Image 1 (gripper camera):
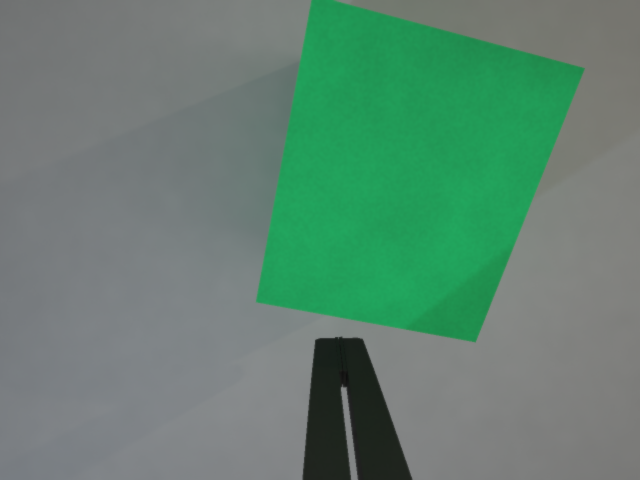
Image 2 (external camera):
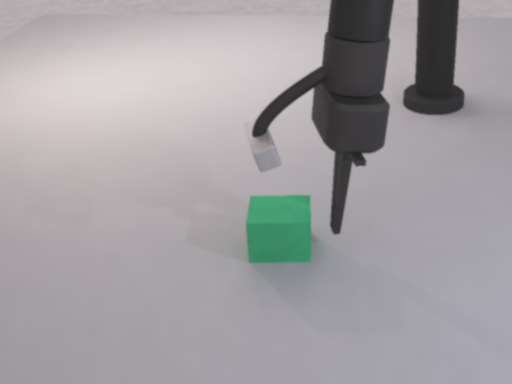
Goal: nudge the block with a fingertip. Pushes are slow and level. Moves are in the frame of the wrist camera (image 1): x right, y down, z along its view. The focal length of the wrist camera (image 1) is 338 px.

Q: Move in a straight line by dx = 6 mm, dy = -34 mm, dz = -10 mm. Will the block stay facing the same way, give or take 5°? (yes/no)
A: yes
